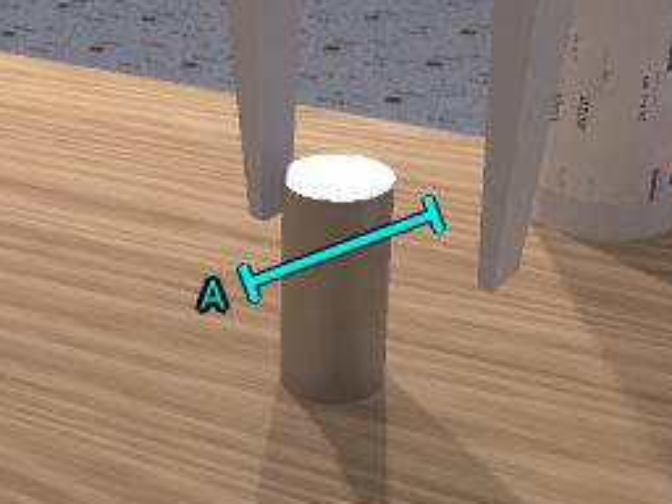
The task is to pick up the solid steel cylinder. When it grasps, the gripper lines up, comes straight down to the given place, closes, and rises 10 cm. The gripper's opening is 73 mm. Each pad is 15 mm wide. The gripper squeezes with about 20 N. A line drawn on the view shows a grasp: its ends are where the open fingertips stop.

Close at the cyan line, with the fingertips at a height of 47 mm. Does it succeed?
Yes
